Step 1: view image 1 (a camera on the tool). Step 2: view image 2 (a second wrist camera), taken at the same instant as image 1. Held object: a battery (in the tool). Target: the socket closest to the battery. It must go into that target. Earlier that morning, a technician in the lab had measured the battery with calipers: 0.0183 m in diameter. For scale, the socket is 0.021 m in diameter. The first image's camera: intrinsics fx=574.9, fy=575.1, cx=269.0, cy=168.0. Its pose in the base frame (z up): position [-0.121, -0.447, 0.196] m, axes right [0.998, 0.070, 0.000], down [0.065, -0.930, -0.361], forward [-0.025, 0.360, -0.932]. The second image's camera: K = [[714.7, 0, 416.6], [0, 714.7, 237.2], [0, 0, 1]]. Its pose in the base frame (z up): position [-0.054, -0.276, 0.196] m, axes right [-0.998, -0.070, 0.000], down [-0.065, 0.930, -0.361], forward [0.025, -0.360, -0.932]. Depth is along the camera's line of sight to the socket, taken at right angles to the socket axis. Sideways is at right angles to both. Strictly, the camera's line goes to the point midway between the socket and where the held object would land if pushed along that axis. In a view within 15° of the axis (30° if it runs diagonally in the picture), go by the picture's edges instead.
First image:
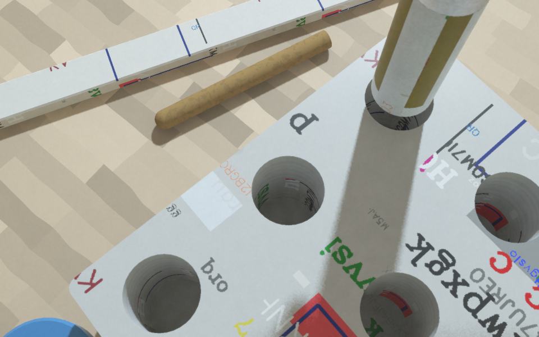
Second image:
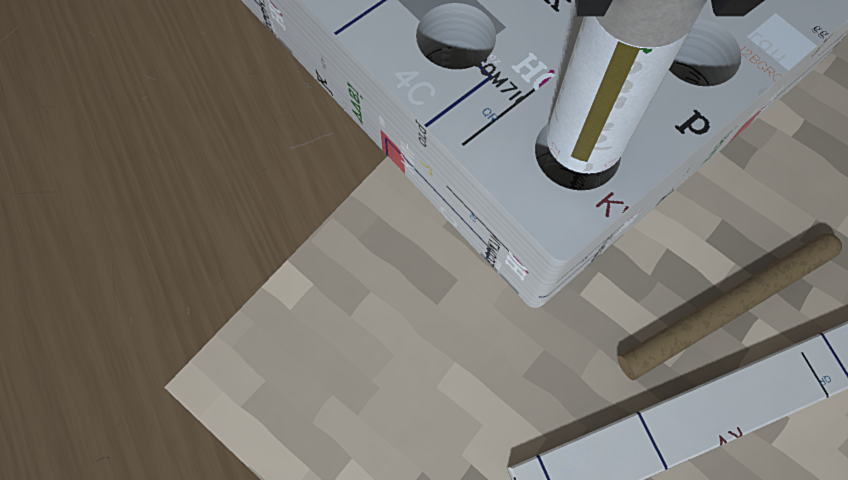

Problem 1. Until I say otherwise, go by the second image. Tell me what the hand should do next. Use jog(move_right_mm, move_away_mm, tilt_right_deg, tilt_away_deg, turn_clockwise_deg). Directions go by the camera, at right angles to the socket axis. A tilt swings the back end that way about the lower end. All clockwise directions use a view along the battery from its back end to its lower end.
jog(-0.4, -0.2, 0, 0, 0)

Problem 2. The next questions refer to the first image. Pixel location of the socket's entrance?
(399, 99)

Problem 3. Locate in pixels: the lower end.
(402, 89)

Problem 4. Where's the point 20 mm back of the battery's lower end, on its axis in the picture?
(418, 52)

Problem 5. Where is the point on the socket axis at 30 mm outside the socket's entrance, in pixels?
(423, 43)

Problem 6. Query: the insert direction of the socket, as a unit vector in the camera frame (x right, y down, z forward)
[0.00, 0.36, 0.93]

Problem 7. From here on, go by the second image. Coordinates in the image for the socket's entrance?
(577, 151)

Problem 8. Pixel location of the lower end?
(585, 139)

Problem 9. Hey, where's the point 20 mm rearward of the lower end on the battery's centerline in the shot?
(605, 92)

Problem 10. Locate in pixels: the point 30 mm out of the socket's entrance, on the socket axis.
(608, 82)

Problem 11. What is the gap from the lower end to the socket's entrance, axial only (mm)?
6

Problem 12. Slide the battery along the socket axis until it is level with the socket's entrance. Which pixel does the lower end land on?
(579, 151)

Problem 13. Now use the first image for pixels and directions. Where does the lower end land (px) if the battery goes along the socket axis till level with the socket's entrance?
(397, 99)
